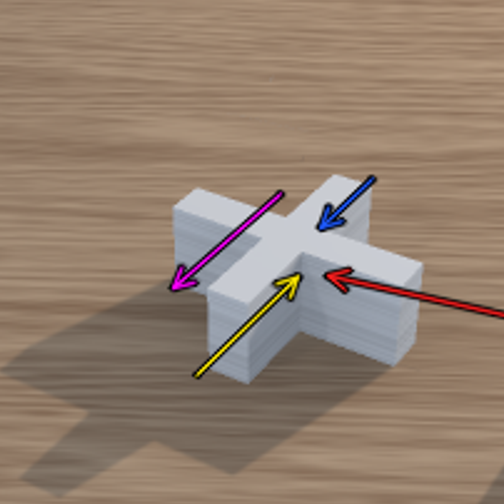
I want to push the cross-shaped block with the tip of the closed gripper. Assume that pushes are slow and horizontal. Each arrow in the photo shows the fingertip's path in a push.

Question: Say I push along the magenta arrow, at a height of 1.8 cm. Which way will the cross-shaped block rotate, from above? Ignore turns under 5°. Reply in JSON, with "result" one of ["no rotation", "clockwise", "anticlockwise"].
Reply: {"result": "anticlockwise"}
